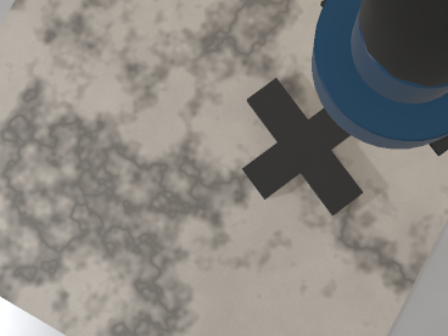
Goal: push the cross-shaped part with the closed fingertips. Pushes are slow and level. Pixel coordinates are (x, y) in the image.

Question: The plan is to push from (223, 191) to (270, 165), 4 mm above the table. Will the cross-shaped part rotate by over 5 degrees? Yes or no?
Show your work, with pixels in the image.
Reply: In the image, it goes mostly right.
The center of mass is at (304, 146).
The push's line passes through the center of mass.
Pushing right, through the center of mass, slides it with almost no turn.
Answer: No
